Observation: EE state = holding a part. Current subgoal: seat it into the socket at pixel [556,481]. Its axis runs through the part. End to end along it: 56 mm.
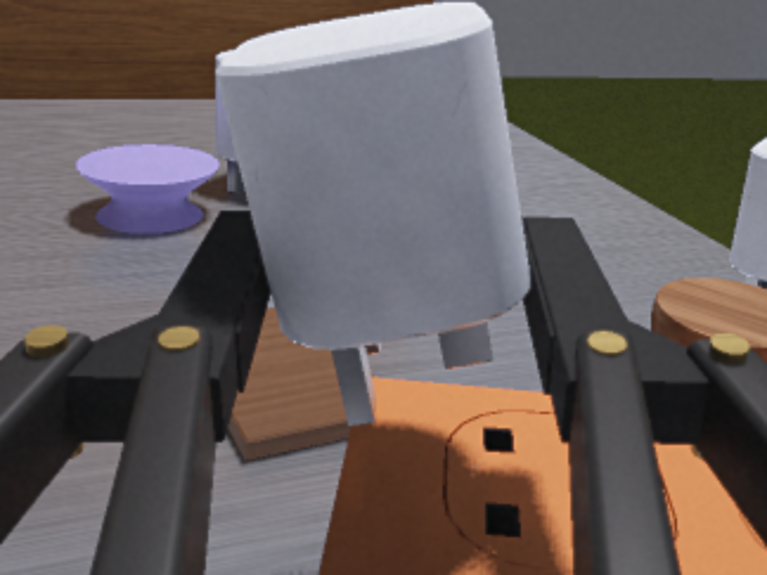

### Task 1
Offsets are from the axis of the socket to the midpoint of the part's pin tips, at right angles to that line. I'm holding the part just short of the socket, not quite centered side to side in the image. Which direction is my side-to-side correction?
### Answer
Rightward.
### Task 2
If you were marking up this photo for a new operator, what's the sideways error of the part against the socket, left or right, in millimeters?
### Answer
Left, 24.1 mm
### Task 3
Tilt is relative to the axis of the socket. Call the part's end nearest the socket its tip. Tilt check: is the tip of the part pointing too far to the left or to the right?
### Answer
right
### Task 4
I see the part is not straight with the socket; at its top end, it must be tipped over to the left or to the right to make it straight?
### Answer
It must be tipped to the right.
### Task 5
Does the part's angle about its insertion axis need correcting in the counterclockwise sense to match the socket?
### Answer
No.
